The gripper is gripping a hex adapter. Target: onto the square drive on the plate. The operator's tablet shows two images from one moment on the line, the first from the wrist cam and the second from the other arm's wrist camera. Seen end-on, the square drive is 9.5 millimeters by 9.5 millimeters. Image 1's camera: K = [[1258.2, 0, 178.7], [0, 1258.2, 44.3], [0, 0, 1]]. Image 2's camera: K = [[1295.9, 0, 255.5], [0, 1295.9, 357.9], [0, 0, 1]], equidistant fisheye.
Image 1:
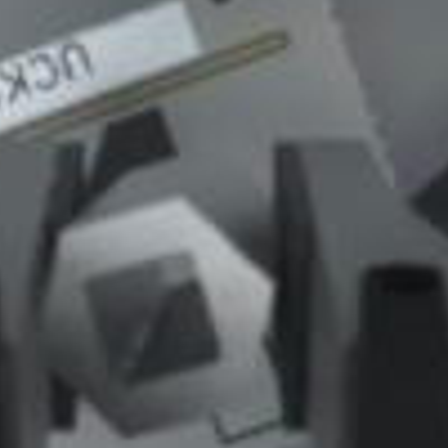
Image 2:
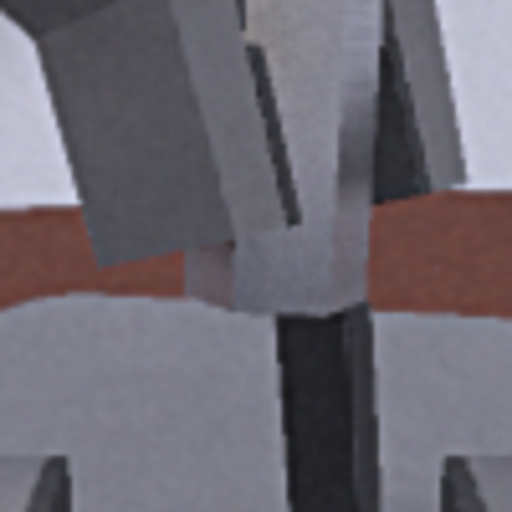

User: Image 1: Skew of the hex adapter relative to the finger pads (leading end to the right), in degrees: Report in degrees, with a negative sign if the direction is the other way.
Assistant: 6
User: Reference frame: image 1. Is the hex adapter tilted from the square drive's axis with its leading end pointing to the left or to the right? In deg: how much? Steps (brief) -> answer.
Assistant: Leading end at x=195, y=234
30 mm back along its center line: x=166, y=291
If it were straight, that would be at x=200, y=315
The difference has a component of 33.5 px to the left
At about 10.79 px/mm, that's 33.5 / 10.79 = 3.1 mm
Its back end leans asin(3.1 / 30) = 6° that way, so its leading end points to the right
So: 6° right
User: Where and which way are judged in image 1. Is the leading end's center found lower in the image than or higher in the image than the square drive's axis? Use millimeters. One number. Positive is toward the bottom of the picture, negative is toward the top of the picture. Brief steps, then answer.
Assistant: Leading end at x=195, y=234, square drive at x=128, y=226
Gap along the axis ≈ 2.2 mm
Pushed straight on, it lands at x=195, y=229
Its miss has a component of 3.5 px toward the bottom of the picture
Scale that way ≈ 8.3 px/mm
Offset = 3.5 / 8.3 = 0.4 mm
So: 0.4
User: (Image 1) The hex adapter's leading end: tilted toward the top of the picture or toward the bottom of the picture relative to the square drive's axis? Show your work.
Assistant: Leading end at x=195, y=234
30 mm back along its center line: x=166, y=291
If it were straight, that would be at x=200, y=315
The difference has a component of 22.5 px toward the top of the picture
At about 10.52 px/mm, that's 22.5 / 10.52 = 2.1 mm
Its back end leans asin(2.1 / 30) = 4° that way, so its leading end points toward the bottom of the picture
So: Down
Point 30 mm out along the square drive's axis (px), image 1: x=115, y=303
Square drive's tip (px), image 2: x=323, y=304
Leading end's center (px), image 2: x=274, y=299
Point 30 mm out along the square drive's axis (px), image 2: x=306, y=55
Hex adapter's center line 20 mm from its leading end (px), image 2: x=283, y=127
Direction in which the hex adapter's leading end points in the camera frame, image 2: [-0.05, 0.97, 0.23]
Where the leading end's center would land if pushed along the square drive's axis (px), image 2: x=275, y=318
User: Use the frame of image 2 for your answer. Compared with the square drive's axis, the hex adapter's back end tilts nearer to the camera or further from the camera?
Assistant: Further
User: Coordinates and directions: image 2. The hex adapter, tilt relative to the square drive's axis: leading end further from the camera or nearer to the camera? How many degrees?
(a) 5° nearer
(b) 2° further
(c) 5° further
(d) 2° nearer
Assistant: d
